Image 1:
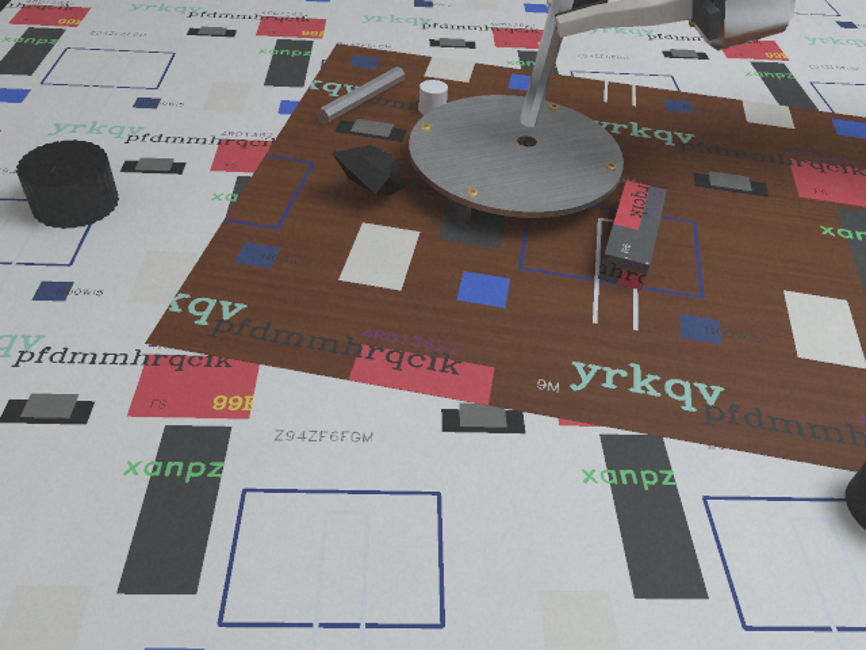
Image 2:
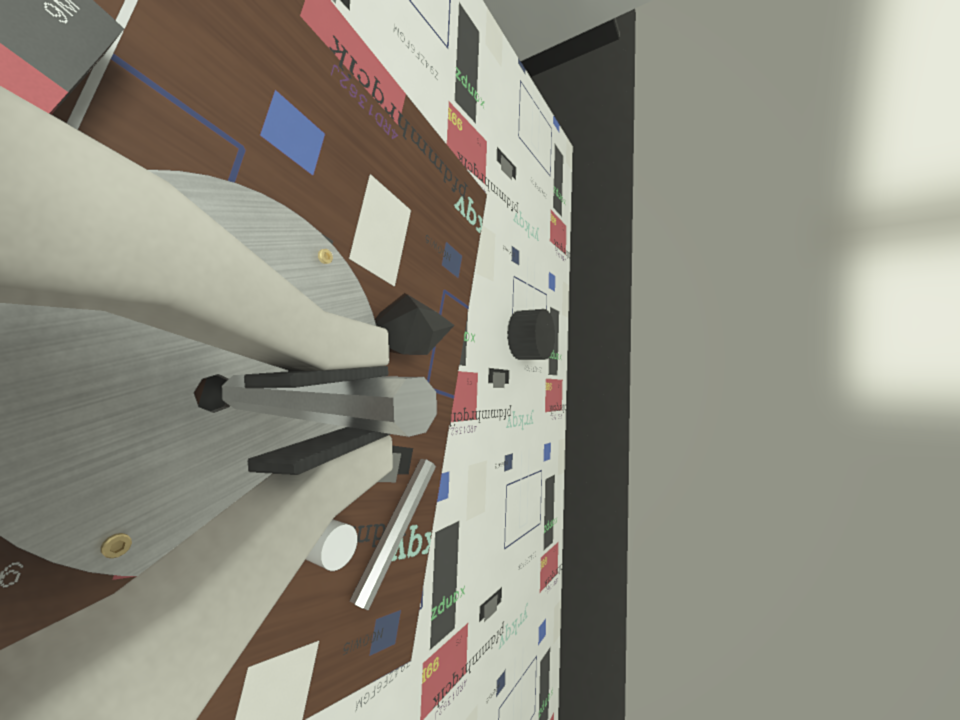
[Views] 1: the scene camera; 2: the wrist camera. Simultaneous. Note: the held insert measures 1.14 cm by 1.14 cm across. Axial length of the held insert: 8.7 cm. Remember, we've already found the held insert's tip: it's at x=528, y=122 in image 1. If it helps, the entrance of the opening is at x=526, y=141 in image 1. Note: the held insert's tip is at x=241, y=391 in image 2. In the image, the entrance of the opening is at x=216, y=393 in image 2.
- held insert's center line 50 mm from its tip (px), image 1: x=549, y=48
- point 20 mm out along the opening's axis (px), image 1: x=531, y=114
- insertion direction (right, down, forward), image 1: [-0.06, 0.71, 0.70]
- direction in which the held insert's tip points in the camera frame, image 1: [-0.16, 0.70, 0.70]
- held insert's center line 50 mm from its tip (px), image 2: x=318, y=397
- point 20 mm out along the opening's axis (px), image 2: x=244, y=396
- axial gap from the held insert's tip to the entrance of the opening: 15 mm
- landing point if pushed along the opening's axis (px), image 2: x=220, y=389
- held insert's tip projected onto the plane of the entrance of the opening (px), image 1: x=525, y=142
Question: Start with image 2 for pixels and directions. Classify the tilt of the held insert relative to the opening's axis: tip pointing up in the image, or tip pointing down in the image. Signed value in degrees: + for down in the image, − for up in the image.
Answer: -0.1
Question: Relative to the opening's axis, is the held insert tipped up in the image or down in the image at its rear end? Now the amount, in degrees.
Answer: down, 0.1 deg
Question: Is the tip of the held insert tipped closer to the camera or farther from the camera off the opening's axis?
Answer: farther
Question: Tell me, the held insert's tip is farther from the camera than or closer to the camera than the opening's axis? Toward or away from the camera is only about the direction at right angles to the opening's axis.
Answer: farther
